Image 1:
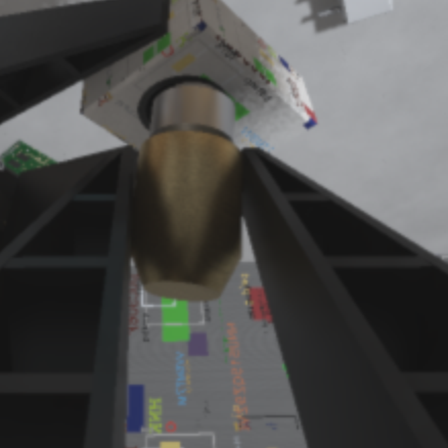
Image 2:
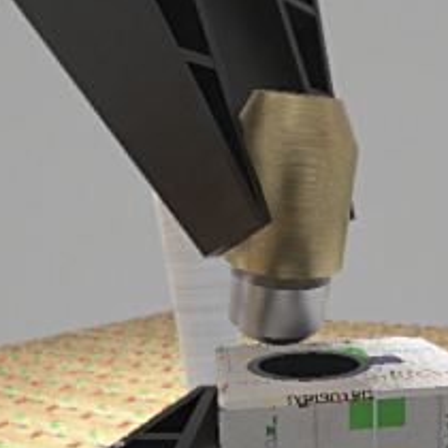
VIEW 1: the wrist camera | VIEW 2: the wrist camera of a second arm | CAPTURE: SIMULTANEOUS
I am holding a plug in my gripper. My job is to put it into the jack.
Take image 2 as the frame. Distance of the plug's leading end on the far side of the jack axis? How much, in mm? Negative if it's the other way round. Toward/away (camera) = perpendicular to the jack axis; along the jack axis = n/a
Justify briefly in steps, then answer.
Image 2: tip at (275,330), jack at (308,364)
Image 1: tip at (194,98), jack at (183,109)
Let g be the gap along the axis, d the offset away from image 2's camera, and s the offset to the right in image 2
s ≈ -5.9 mm
In image 2 it looks 6.3 mm out along the axis: 0.97 g + 0.24 d + 0.01 s = 6.3
In image 1 it looks 2.7 mm across the axis (right is positive): 0.87 d + 0.49 s = 2.7
Solving: g = 5.0 mm, d = 6.4 mm
So: 6.4
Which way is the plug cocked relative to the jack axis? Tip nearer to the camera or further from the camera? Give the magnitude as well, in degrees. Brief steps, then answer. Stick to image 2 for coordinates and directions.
If it were straight, the plug would be seen about 79° from end-on
It's seen about 65° from end-on
Its tail end leans 79 - 65 = 14° nearer to the camera, so its tip points further from the camera
So: Further, 14°
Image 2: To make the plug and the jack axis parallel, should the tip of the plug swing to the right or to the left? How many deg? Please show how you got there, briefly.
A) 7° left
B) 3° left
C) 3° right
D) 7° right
Tip at (275,330)
30 mm back along its center line: (291,164)
If it were straight, that would be at (270,162)
The difference has a component of 21.8 px to the right
At about 5.9 px/mm, that's 21.8 / 5.9 = 3.7 mm
Its tail end leans asin(3.7 / 30) = 7° that way, so its tip points to the left
So: D
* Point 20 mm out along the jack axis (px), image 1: (190,177)
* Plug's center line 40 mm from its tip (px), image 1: (181,288)
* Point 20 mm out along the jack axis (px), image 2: (306,249)
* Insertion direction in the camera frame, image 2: [0.02, 0.99, 0.17]
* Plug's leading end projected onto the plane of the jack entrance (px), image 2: (276,356)
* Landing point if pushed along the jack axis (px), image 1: (192,83)
